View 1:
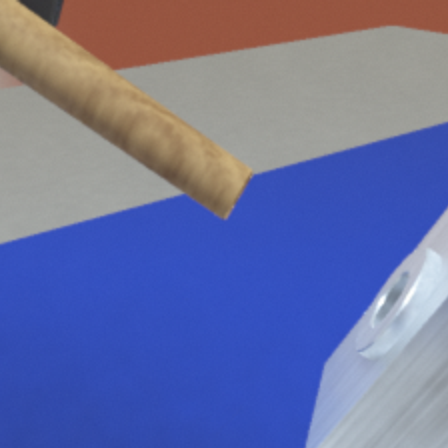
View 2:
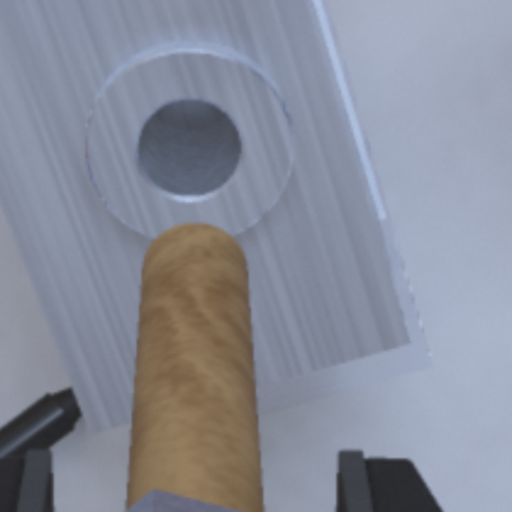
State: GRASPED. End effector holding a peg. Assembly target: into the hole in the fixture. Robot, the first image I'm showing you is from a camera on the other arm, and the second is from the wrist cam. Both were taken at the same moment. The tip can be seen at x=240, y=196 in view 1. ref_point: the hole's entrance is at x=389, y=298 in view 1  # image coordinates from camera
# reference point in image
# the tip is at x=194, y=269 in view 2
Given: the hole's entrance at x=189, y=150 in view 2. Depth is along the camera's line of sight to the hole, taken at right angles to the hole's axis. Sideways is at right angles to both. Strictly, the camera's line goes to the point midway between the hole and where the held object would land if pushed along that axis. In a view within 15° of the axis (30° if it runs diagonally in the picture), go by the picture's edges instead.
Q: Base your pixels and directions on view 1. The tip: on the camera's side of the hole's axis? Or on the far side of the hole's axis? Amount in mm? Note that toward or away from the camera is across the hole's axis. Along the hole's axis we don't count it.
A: 1 mm to the camera's side
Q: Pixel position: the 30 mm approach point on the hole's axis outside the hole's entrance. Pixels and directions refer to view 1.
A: x=277, y=220
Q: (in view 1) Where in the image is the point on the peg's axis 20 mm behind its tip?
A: x=154, y=137
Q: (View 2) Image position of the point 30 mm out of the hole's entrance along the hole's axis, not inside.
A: x=188, y=238
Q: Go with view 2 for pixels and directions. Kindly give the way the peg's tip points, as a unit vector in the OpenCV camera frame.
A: [0.00, -0.39, 0.92]
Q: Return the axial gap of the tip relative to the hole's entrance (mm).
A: 39
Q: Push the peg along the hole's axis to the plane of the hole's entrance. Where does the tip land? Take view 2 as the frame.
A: x=194, y=149
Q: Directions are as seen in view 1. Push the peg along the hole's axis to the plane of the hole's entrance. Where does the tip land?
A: x=389, y=300
